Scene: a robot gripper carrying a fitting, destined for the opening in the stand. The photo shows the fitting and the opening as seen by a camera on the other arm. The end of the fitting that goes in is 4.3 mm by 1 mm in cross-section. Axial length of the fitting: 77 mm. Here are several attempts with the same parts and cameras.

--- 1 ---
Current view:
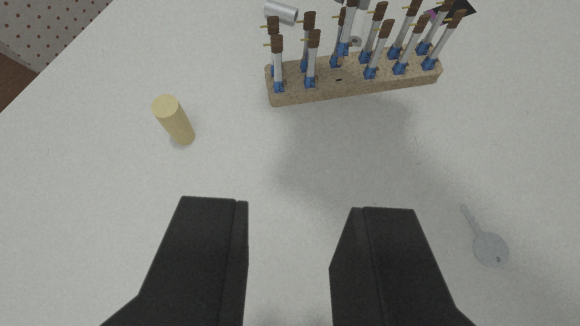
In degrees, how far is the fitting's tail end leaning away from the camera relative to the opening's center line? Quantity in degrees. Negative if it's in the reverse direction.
0

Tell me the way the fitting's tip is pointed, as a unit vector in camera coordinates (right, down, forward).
[0.00, 0.35, 0.94]

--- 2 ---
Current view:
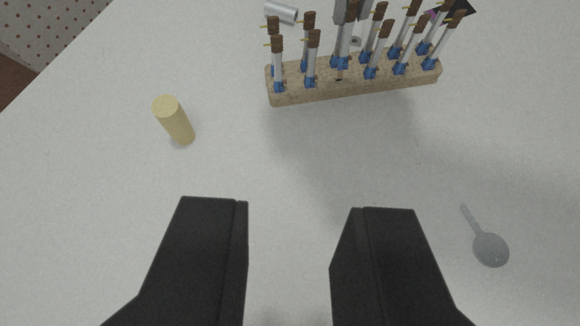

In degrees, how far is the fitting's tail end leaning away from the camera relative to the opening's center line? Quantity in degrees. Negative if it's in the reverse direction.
0

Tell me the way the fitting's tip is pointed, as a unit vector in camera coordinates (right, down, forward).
[0.03, 0.37, 0.93]

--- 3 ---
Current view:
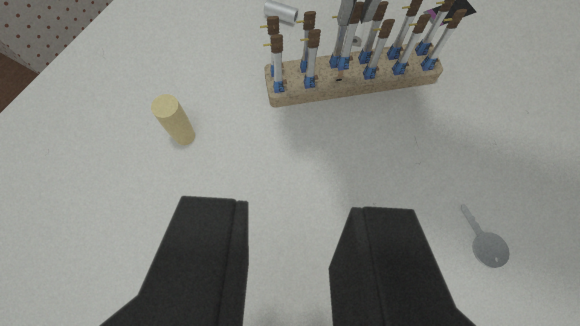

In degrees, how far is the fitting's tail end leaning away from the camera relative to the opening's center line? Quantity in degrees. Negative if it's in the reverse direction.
0

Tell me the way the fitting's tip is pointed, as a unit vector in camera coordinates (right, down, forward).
[-0.01, 0.36, 0.93]

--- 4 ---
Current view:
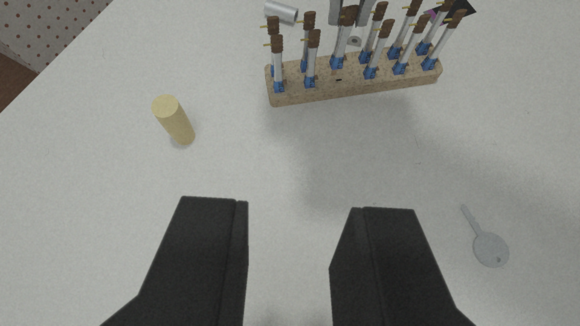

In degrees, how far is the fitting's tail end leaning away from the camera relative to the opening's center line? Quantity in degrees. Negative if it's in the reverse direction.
-4

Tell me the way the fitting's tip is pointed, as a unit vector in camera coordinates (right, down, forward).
[-0.03, 0.29, 0.96]

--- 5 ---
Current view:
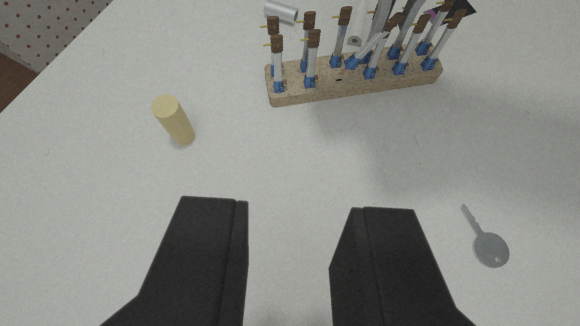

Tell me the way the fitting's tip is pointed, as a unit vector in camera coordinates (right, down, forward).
[-0.36, 0.25, 0.90]

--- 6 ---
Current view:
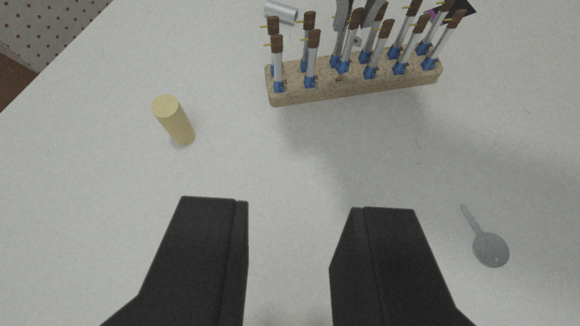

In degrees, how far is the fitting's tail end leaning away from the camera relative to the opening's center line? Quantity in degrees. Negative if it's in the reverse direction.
0

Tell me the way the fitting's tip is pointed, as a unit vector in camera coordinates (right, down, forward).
[-0.02, 0.35, 0.94]

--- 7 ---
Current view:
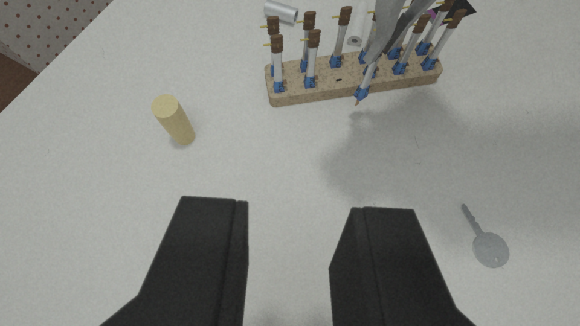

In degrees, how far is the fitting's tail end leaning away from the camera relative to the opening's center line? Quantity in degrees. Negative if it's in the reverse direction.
0

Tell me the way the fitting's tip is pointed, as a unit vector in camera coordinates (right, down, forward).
[-0.02, 0.36, 0.93]

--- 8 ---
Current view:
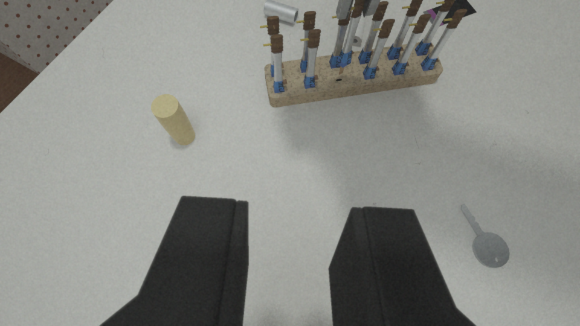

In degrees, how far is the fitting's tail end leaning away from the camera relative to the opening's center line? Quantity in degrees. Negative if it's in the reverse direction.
1

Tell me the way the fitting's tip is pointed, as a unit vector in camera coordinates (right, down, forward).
[-0.02, 0.37, 0.93]
